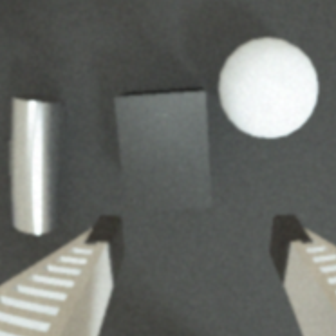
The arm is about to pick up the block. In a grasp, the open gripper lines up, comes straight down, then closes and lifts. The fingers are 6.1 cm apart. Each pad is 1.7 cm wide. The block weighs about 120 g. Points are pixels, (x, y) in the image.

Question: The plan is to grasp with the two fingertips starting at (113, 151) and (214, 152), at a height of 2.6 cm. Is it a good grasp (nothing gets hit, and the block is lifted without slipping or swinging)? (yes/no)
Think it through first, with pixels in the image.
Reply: Way in: clear.
The fingers overlap it by 1.2 cm from their tips.
Width at the pads: 5.0 cm
Once gripped, the pads press on it head-on.
Weight: about 120 g
Center of mass: (166, 146), 0.2 cm horizontally from the middle of where it's gripped
The pads can hold that.
Answer: yes
